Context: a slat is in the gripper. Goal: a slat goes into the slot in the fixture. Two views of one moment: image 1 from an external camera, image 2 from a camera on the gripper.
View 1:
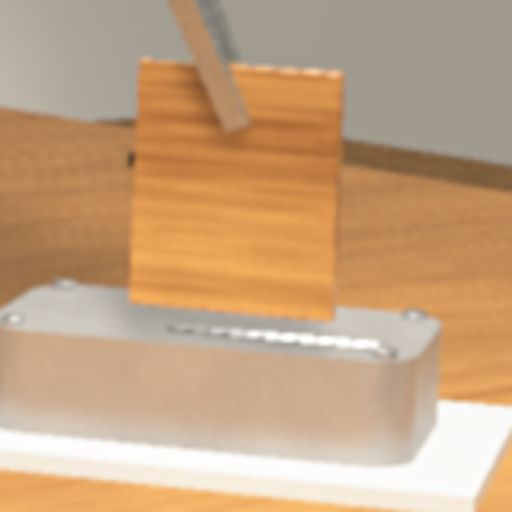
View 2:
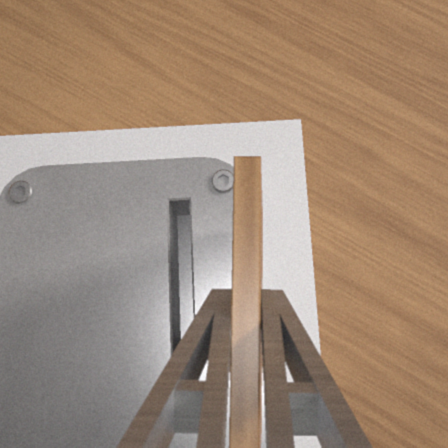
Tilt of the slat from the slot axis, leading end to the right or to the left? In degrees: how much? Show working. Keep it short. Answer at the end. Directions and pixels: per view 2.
Leading end at (252, 317)
30 mm back along its center line: (248, 311)
If it were straight, that would be at (254, 310)
The difference has a component of 6.3 px to the left
At about 7.31 px/mm, that's 6.3 / 7.31 = 0.9 mm
Its tail end leans asin(0.9 / 30) = 2° that way, so its leading end points to the right
Answer: 2° right

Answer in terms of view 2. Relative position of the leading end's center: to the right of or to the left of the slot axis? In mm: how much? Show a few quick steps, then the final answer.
Leading end at (252, 317), slot at (181, 295)
Gap along the axis ≈ 6.4 mm
Pushed straight in, it lands at (252, 318)
Its miss has a component of 71.0 px to the right
Scale that way ≈ 5.25 px/mm
Offset = 71.0 / 5.25 = 13.5 mm
Answer: 13.5 mm right

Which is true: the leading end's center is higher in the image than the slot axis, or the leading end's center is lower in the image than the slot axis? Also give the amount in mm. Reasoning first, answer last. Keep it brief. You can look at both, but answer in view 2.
Leading end at (252, 317), slot at (181, 295)
Gap along the axis ≈ 6.4 mm
Pushed straight in, it lands at (252, 318)
Its miss has a component of 22.4 px toward the bottom of the picture
Scale that way ≈ 5.4 px/mm
Offset = 22.4 / 5.4 = 4.1 mm
Answer: 4.1 mm lower

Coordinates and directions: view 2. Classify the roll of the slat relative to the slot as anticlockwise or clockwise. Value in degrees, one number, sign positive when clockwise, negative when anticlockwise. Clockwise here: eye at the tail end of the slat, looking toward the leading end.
4
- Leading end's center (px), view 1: (231, 311)
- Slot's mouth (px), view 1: (270, 337)
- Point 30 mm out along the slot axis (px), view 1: (276, 171)
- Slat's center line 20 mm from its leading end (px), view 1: (236, 198)
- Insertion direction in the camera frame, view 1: [-0.03, 1.00, 0.00]
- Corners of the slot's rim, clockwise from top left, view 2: (168, 200), (189, 199), (196, 399), (173, 400)
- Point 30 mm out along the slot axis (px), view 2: (163, 283)
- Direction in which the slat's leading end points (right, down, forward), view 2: [0.05, 0.27, 0.96]
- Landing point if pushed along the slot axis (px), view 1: (230, 347)
